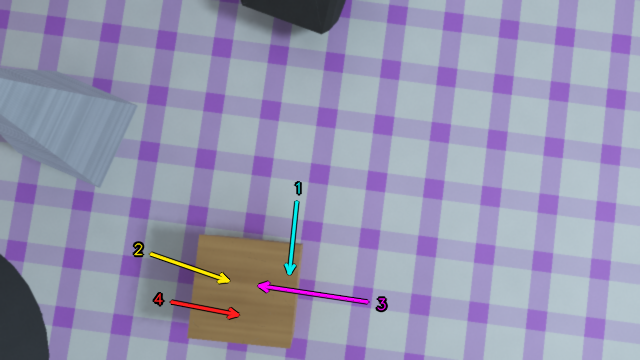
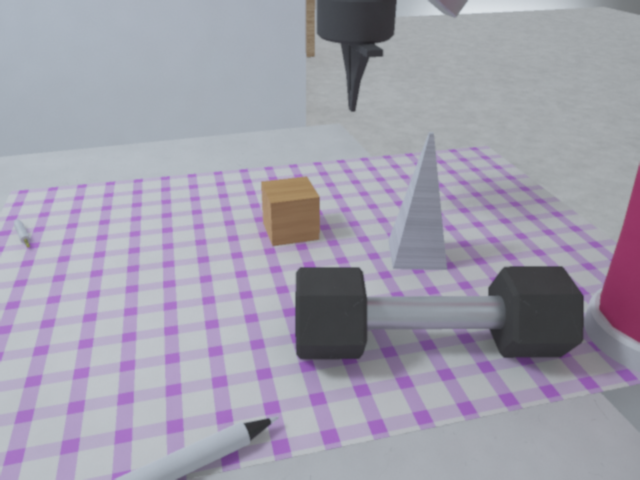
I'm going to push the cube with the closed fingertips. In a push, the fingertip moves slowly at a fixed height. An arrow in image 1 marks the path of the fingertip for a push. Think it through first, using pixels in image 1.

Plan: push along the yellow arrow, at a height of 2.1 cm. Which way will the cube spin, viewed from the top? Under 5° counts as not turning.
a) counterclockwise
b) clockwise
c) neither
Center of mass: (249, 287)
Path: (151, 254) to (227, 280)
Looking along the push, its line passes 0.1 cm right of the center of mass.
That leaves almost no lever to turn it.
Answer: c
